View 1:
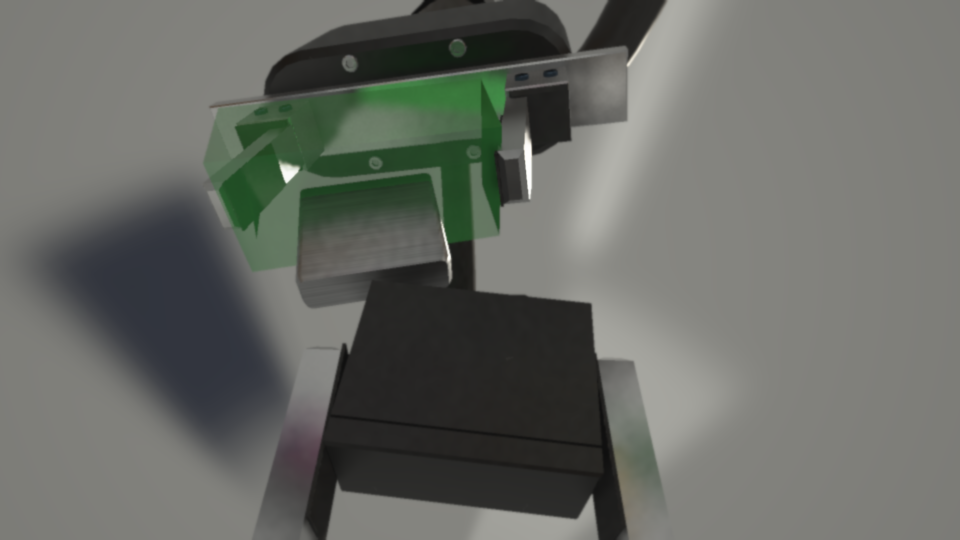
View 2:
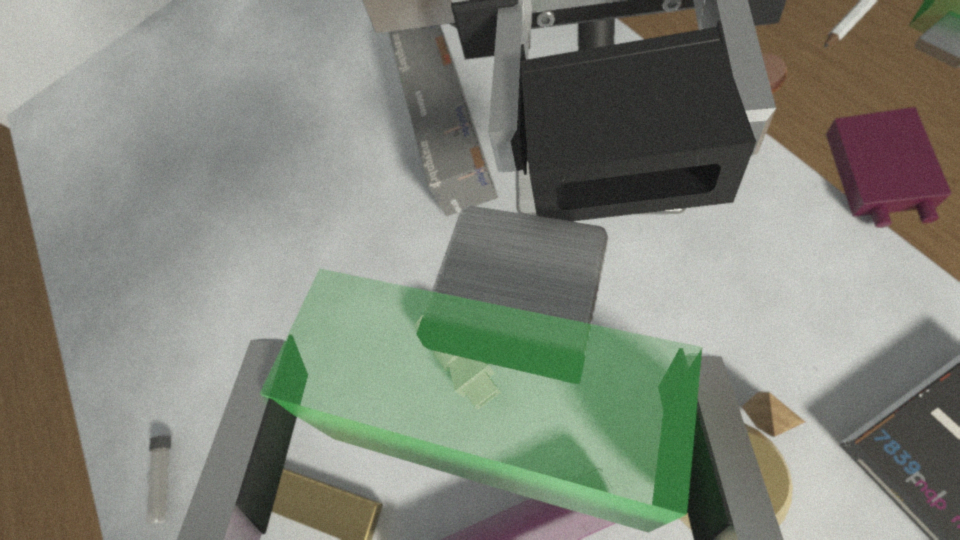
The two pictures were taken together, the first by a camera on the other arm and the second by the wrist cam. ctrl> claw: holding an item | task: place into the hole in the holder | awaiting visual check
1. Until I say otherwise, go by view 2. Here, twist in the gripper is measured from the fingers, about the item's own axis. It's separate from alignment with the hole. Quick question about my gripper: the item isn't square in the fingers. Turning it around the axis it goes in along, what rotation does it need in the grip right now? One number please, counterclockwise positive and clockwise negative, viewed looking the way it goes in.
-8.8°

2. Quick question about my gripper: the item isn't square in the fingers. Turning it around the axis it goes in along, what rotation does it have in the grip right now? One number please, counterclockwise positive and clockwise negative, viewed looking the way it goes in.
8.8°

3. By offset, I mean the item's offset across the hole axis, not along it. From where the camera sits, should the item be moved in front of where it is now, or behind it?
in front

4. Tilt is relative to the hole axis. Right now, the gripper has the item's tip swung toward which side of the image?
Right

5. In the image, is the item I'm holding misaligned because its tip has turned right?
Yes

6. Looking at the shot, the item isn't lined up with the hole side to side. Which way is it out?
Left

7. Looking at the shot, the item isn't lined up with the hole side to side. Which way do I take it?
Right

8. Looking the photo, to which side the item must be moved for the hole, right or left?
Right

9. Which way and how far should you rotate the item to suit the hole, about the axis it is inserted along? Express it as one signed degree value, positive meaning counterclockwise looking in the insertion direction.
+3.6°

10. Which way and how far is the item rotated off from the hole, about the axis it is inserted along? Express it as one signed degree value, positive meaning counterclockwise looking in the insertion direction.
-3.6°

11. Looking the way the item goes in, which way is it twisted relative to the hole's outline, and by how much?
Clockwise, 3.6°
